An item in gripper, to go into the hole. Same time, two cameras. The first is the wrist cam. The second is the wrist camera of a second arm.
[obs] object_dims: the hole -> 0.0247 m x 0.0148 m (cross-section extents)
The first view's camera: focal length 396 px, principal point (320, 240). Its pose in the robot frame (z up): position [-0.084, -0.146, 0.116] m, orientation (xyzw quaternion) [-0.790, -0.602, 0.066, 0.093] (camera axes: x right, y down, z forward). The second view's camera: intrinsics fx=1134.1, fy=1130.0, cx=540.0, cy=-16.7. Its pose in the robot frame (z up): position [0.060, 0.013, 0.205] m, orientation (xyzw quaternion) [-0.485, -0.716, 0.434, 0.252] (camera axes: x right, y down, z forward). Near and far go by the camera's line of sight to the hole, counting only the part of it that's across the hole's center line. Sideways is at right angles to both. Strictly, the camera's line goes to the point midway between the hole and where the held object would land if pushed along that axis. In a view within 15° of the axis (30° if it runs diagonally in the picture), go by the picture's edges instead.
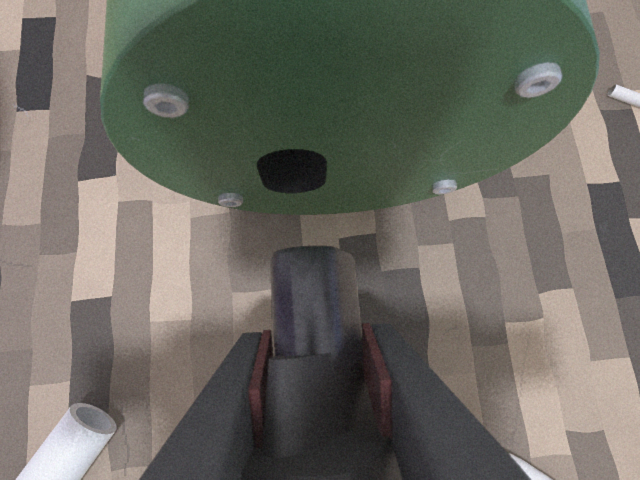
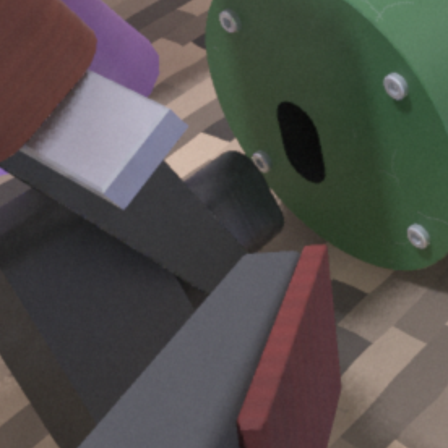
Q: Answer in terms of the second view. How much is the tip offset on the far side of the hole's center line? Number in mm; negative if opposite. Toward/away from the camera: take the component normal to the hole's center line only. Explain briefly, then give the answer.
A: The second view: tip at (255, 190), hole at (301, 142)
The first view: tip at (313, 255), hole at (293, 174)
Let g be the gap along the axis, d the offset away from the second view's camera, and s the offset downward in the second view
s ≈ 2.7 mm
In the second view it looks 15.0 mm out along the axis: 0.87 g + 0.49 d = 15.0
In the first view it looks 3.4 mm across the axis (right is positive): -0.71 d + 0.7 s = 3.4
Solving: g = 18.4 mm, d = -2.1 mm
Answer: -2.1
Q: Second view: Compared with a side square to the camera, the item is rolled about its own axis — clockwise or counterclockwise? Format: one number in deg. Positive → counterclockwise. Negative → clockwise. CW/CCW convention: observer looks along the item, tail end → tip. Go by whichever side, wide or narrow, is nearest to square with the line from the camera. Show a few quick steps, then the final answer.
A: Across its tip, its midline runs from (233, 150) to (275, 230)
Square to the camera, that would run from (225, 153) to (284, 228)
So it's rolled about 22° clockwise
Answer: -22
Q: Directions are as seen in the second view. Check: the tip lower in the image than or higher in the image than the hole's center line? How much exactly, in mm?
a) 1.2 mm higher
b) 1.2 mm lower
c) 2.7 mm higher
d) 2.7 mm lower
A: d
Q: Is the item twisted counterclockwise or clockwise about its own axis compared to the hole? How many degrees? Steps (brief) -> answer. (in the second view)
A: Across its tip, its midline runs from (233, 150) to (275, 230)
Matched to the hole, that would run from (245, 153) to (264, 226)
So it's rolled about 22° counterclockwise
Answer: Counterclockwise, 22°
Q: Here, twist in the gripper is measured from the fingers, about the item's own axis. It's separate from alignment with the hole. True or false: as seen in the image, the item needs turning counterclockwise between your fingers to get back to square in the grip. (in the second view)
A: False
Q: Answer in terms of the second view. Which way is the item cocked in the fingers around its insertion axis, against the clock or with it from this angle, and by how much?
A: Against the clock, 22°
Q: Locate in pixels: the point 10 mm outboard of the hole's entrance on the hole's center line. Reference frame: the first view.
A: (295, 217)
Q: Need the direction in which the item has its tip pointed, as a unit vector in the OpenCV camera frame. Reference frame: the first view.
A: [-0.08, -0.97, 0.21]
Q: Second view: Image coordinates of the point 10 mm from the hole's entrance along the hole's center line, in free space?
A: (271, 164)
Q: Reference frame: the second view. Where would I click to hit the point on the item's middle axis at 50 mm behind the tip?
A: (75, 330)
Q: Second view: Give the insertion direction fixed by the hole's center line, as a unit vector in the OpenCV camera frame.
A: [0.58, -0.43, 0.69]
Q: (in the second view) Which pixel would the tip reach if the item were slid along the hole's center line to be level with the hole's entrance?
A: (311, 149)
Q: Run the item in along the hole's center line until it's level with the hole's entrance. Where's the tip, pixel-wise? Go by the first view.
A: (308, 174)
